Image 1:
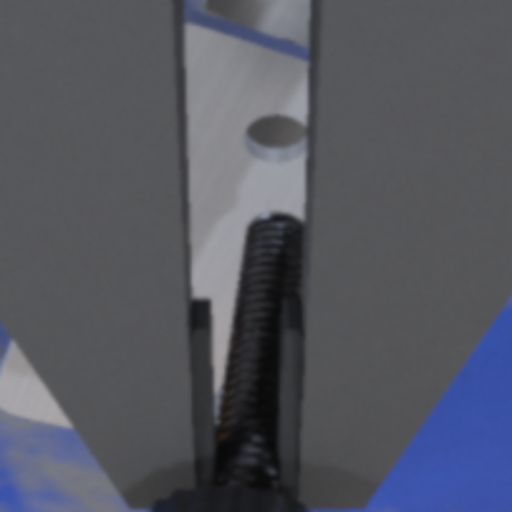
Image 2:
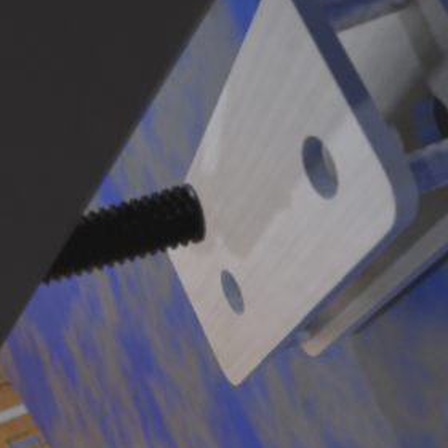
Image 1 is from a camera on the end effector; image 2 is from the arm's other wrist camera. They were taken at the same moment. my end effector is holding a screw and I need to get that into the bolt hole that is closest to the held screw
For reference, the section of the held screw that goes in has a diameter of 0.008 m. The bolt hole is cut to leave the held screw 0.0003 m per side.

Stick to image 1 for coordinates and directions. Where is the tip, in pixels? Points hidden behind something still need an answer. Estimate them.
[278, 232]
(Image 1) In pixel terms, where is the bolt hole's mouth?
[276, 139]
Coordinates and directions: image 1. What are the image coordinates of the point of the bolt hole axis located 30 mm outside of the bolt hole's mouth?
[275, 317]
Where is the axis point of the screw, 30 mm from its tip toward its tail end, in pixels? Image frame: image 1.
[251, 440]
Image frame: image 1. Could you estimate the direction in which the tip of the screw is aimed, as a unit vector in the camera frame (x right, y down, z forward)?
[0.11, -0.86, 0.49]
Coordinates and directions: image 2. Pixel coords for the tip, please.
[195, 212]
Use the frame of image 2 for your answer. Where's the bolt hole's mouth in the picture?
[319, 167]
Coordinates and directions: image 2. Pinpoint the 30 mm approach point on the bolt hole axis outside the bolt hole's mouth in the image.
[100, 247]
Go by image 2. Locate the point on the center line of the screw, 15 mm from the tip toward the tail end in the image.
[80, 245]
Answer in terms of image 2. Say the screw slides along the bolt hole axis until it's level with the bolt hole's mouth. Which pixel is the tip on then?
[321, 166]
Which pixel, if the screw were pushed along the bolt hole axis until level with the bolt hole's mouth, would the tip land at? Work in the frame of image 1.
[279, 136]
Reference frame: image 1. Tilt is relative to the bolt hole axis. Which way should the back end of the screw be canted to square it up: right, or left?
It should be canted right.
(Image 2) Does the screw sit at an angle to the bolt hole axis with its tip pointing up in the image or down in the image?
Down
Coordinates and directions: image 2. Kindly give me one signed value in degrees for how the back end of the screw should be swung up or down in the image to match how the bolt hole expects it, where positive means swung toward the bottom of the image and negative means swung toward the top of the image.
+4°
